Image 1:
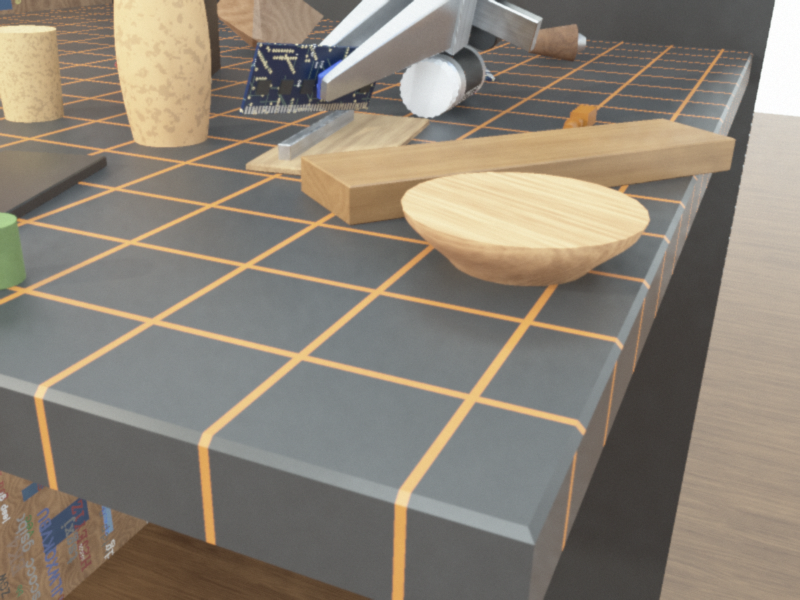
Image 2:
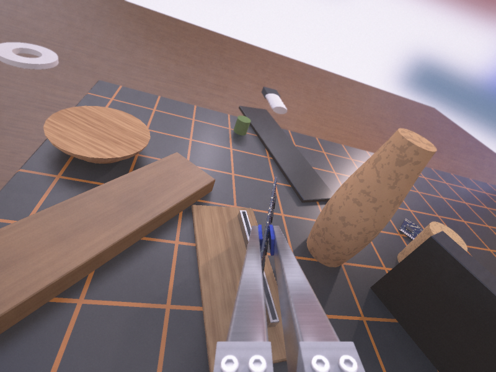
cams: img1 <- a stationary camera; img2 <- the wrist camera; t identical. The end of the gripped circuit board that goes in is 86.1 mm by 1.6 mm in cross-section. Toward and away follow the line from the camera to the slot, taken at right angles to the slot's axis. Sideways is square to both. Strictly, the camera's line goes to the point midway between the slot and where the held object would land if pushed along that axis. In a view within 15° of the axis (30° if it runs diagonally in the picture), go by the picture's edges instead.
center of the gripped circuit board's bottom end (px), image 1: [308, 111]
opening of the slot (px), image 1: [319, 123]
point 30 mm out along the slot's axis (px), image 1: [318, 60]
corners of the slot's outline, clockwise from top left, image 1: [282, 143], [344, 106], [350, 107], [289, 143]
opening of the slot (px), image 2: [256, 256]
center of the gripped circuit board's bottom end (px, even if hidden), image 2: [265, 250]
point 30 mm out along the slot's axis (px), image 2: [272, 230]
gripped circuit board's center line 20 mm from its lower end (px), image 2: [266, 233]
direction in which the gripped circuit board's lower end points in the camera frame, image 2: [0.00, 0.73, 0.68]
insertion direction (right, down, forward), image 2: [-0.32, 0.73, 0.61]
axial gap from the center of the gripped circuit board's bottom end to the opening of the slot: 5.9 mm
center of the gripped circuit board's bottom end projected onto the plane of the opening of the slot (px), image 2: [262, 255]
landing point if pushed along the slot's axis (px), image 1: [308, 123]
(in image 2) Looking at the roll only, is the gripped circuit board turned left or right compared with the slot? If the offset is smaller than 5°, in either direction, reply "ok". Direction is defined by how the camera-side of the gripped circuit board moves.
left
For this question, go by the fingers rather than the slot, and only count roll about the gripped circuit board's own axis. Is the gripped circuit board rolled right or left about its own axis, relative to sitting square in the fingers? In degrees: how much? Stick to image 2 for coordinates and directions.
11° left
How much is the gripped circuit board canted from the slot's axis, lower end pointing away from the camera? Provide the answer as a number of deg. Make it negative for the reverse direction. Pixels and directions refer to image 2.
11
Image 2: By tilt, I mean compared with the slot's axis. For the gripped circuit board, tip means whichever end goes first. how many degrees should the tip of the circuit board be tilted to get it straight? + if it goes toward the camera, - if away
+11°
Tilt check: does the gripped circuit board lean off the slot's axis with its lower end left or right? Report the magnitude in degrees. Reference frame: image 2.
15° right
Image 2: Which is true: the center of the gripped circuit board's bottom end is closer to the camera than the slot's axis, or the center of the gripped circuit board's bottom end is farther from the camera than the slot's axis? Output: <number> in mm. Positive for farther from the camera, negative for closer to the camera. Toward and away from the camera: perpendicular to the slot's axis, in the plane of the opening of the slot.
4.6
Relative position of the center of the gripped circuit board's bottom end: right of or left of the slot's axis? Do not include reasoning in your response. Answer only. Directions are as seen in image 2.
right
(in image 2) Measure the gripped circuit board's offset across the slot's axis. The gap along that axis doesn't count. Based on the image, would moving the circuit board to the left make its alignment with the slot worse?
No
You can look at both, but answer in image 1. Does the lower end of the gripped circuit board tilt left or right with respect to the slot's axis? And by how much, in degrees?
17° left
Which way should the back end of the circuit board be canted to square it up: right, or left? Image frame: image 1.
It should be canted left.
